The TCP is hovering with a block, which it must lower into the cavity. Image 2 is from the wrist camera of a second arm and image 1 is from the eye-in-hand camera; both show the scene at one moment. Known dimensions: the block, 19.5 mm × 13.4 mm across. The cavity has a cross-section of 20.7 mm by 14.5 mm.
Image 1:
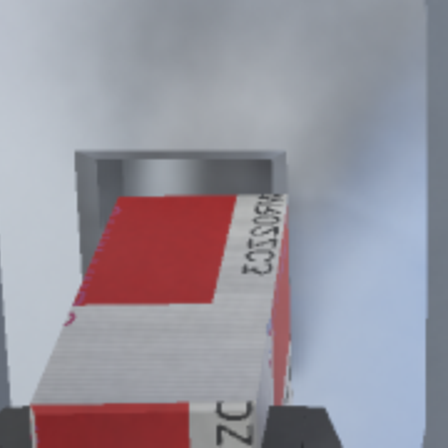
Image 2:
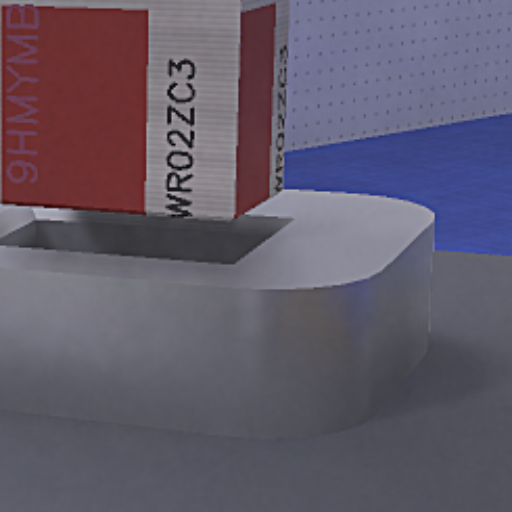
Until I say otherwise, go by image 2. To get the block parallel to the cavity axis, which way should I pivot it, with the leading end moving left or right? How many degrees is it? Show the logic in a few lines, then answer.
Leading end at (140, 199)
10 mm back along its center line: (142, 73)
If it were straight, that would be at (141, 73)
The difference has a component of 1.2 px right
At about 12.82 px/mm, that's 1.2 / 12.82 = 0.1 mm
Its tail end leans asin(0.1 / 10) = 1° that way, so its leading end points left
Answer: right, 1°
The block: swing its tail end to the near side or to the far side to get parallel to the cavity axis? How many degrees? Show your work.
If it were straight, the block would be seen about 78° from end-on
It's seen about 80° from end-on
Its tail end leans 80 - 78 = 2° to the far side, so its leading end points to the near side
Answer: near side, 2°
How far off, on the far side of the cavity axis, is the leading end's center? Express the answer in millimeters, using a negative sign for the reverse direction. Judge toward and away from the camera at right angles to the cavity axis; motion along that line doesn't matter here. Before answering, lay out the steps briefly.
Image 2: leading end at (140, 199), cavity at (122, 229)
Image 1: leading end at (208, 303), cavity at (185, 281)
Let g be the gap along the axis, d the offset away from image 2's camera, and s the offset to the right in image 2
s ≈ 1.4 mm
In image 2 it looks 2.4 mm out along the axis: 0.98 g + 0.21 d = 2.4
In image 1 it looks 2.3 mm across the axis (right is positive): 0.79 d + 0.62 s = 2.3
Solving: g = 2.1 mm, d = 1.8 mm
Answer: 1.8
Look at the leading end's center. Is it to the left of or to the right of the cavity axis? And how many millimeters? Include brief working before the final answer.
Leading end at (140, 199), cavity at (122, 229)
Gap along the axis ≈ 2.1 mm
Pushed straight in, it lands at (140, 224)
Its miss has a component of 17.8 px right
Scale that way ≈ 12.6 px/mm
Offset = 17.8 / 12.6 = 1.4 mm
Answer: right, 1.4 mm
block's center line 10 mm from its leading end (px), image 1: (189, 380)
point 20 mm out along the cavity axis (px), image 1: (131, 446)
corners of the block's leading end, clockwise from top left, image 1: (119, 194), (287, 192), (292, 407), (131, 410)
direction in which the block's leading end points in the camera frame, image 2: [0.00, 0.96, 0.27]
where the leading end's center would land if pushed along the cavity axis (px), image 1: (212, 289)
